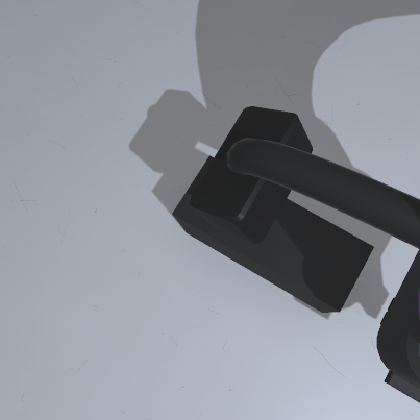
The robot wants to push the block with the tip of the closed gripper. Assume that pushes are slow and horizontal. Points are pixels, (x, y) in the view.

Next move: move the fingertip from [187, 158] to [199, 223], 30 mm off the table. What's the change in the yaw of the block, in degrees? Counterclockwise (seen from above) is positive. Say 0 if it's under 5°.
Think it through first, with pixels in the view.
In the view, it goes mostly down.
The center of mass is at [269, 239].
The push's line passes left of the center of mass.
Pushing down, left of the center of mass, turns it counterclockwise.
Answer: 11
